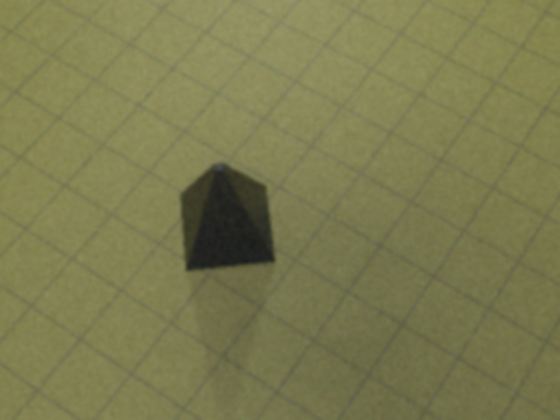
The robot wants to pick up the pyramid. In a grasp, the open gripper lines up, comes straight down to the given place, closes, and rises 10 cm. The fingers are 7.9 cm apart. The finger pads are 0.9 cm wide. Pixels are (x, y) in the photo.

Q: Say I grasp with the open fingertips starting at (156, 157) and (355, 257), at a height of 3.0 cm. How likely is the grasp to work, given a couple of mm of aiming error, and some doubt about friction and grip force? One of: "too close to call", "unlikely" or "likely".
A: too close to call
